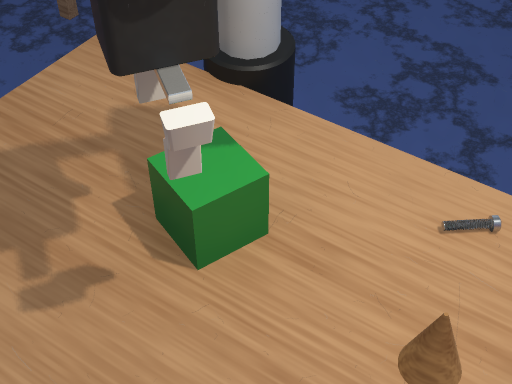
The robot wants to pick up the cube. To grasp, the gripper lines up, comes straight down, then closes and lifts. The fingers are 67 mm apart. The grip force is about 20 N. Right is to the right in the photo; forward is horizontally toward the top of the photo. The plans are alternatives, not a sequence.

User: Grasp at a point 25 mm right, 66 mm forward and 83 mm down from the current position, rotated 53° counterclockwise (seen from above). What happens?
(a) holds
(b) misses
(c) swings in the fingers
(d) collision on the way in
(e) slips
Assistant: e

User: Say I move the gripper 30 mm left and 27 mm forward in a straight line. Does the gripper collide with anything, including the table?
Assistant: No
